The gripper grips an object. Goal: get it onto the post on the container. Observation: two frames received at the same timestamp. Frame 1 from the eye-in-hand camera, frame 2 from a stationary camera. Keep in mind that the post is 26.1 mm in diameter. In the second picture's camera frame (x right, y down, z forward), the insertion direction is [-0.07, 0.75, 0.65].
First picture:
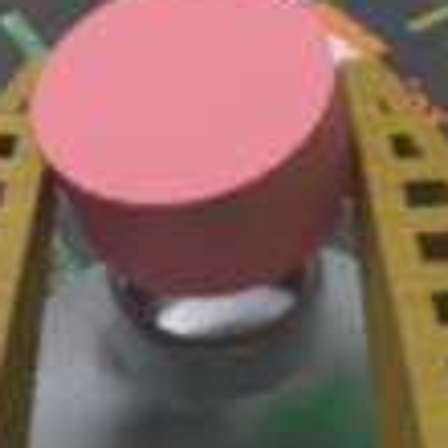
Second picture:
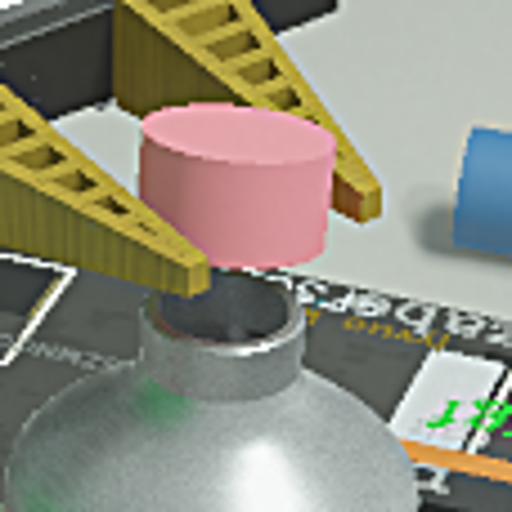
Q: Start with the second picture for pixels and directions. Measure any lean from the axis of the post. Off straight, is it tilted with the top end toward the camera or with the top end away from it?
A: Top away
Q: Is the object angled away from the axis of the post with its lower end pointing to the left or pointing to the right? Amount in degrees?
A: left, 2°
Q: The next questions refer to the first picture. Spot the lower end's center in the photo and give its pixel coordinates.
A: [214, 182]
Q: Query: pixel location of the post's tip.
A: [214, 265]
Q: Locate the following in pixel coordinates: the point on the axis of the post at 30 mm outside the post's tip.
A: [201, 67]
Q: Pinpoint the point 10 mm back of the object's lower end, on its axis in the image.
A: [195, 124]
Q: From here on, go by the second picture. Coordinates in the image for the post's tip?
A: [224, 308]
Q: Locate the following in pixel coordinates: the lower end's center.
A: [229, 238]
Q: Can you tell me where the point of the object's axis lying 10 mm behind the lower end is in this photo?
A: [234, 177]
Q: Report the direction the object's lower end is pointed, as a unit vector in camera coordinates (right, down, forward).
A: [-0.10, 0.87, 0.49]
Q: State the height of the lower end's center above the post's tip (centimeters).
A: 1.3 cm
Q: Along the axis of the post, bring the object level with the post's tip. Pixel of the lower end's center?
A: [224, 311]
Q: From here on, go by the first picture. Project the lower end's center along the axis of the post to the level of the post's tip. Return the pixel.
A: [218, 260]
